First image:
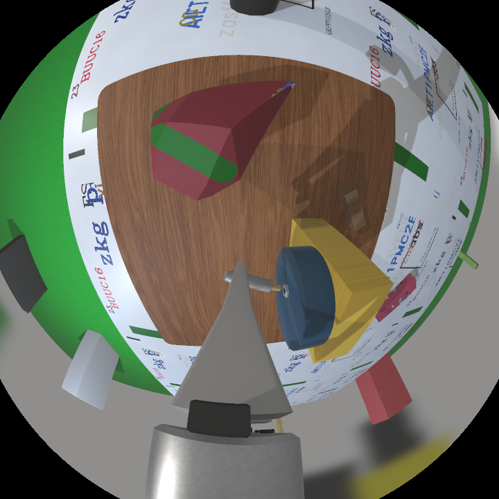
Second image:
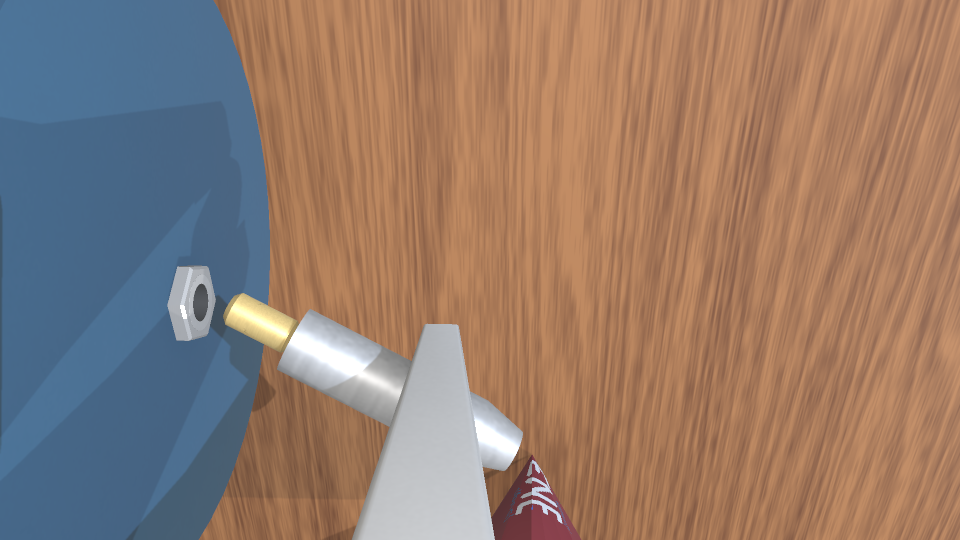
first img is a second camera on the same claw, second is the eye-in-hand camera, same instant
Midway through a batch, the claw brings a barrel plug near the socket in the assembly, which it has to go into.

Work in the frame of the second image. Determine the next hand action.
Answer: Swing the barrel plug's back end 26° up in the image and 10° towards the camera, pivoting on its leading end. Move the barrel plug 0.0023 m towards the camera. Then slide it straight in.
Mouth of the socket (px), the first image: (284, 290)
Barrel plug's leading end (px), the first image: (279, 288)
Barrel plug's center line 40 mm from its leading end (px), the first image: (236, 278)
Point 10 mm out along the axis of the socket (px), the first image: (272, 291)
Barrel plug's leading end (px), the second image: (229, 306)
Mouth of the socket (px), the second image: (200, 302)
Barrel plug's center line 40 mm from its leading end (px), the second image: (460, 424)
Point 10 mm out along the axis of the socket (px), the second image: (265, 304)
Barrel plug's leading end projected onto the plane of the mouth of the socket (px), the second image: (206, 305)
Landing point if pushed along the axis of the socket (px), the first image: (284, 287)
